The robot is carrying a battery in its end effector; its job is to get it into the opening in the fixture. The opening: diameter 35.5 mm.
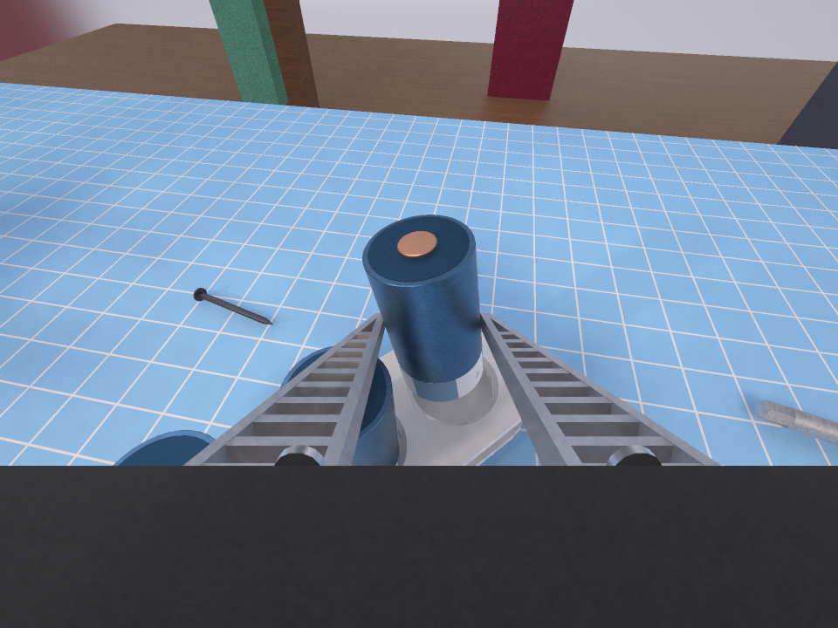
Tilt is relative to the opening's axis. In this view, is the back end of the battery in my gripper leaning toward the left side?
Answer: Yes
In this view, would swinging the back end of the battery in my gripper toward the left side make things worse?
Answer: Yes
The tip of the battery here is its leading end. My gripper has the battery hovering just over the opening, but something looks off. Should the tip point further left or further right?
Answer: Further left.
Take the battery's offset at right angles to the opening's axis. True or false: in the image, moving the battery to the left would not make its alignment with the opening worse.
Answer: False
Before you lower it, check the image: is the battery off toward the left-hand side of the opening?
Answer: Yes
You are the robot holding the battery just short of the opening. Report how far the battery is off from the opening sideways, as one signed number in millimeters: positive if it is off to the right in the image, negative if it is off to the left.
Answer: -4.9 mm
